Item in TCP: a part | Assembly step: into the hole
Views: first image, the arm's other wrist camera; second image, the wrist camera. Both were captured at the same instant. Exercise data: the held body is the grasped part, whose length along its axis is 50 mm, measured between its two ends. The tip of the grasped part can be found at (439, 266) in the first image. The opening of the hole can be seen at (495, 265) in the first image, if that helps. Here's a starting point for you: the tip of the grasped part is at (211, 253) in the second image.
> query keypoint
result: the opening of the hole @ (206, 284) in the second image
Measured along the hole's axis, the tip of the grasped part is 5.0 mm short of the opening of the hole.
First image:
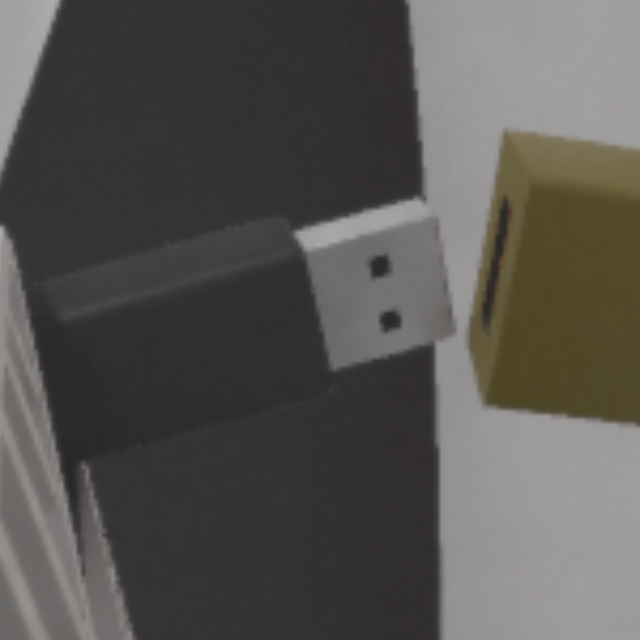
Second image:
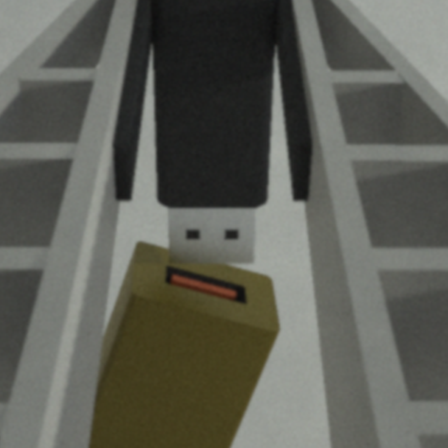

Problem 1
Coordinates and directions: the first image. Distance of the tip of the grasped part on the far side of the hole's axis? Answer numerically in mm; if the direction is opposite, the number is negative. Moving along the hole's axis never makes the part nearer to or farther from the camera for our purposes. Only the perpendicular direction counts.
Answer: 0.3

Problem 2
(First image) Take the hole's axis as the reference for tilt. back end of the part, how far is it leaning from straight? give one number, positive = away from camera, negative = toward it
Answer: -4°

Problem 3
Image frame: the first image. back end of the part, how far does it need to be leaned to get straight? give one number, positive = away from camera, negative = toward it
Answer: +4°

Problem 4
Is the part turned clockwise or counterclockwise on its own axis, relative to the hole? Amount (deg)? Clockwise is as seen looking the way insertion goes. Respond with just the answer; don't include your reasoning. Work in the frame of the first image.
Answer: 0°

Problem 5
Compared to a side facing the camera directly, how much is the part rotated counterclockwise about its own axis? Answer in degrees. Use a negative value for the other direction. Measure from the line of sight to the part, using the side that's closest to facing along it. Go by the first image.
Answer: -26

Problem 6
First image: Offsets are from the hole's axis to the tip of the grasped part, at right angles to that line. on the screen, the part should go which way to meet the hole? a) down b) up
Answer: b

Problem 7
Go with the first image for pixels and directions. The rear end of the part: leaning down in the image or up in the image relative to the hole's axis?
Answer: Down
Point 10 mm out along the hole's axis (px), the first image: (385, 252)
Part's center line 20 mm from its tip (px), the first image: (222, 327)
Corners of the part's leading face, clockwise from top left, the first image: (420, 196), (436, 213), (456, 337), (441, 315)
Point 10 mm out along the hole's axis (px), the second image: (228, 225)
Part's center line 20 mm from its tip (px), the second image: (213, 139)
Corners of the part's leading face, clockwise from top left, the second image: (170, 242), (253, 243), (254, 265), (168, 265)
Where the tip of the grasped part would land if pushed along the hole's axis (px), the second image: (200, 283)
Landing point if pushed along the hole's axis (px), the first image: (494, 273)

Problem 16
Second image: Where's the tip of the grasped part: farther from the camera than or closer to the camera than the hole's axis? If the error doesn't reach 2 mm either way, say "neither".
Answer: neither
